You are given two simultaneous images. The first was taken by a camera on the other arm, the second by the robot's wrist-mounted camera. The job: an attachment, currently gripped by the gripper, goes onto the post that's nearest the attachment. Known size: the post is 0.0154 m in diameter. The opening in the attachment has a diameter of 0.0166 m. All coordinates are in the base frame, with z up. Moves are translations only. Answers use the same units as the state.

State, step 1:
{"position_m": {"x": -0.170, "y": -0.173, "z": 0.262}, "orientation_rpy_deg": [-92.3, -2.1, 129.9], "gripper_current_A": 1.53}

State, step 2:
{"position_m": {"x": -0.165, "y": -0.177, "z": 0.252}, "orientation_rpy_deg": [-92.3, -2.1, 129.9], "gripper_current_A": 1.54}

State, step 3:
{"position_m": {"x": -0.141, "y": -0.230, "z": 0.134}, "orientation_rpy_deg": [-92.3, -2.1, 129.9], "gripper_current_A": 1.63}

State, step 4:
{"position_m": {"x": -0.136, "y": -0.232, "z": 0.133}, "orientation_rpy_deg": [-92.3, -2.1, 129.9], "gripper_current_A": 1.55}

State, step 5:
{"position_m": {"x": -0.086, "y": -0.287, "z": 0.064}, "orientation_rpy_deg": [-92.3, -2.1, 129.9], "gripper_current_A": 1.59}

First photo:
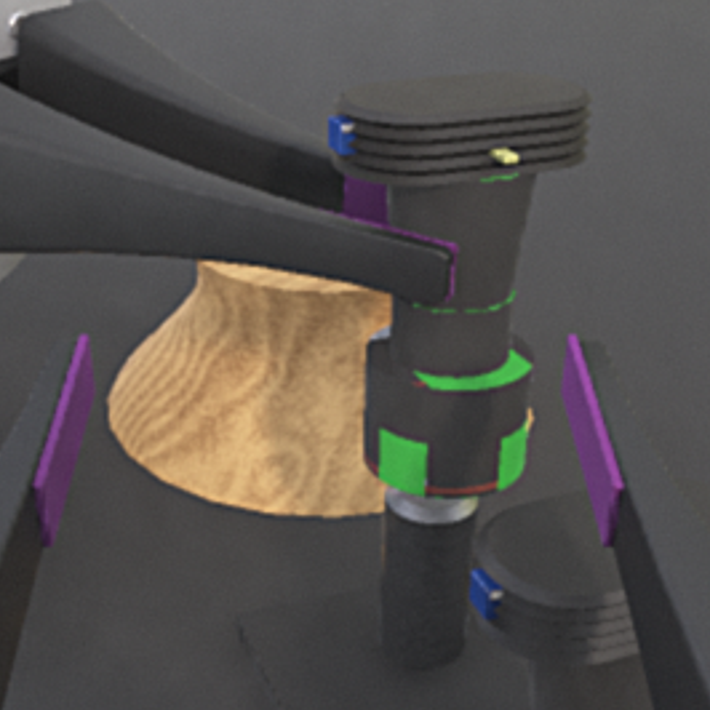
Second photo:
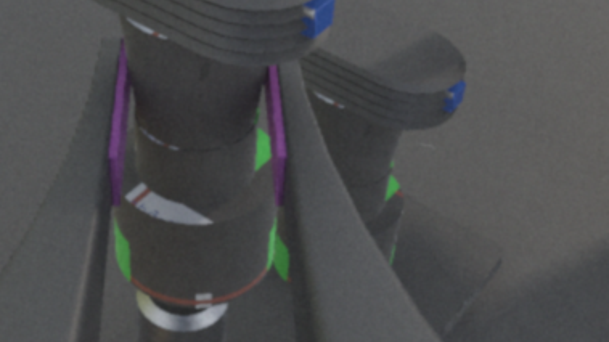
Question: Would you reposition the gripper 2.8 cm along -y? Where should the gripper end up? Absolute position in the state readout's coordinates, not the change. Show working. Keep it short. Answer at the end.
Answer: Now at {"x": -0.086, "y": -0.287, "z": 0.064}
Move by {"x": 0.000, "y": -0.028, "z": 0.000}
x: -0.086 + 0.000 = -0.086
y: -0.287 - 0.028 = -0.315
z: 0.064 + 0.000 = 0.064
So: {"x": -0.086, "y": -0.315, "z": 0.064}

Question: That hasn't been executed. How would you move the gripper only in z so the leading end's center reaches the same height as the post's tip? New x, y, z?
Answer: {"x": -0.086, "y": -0.287, "z": 0.056}

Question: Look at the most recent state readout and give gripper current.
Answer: 1.59 A

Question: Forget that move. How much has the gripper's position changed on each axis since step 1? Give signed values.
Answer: {"x": 0.084, "y": -0.114, "z": -0.198}
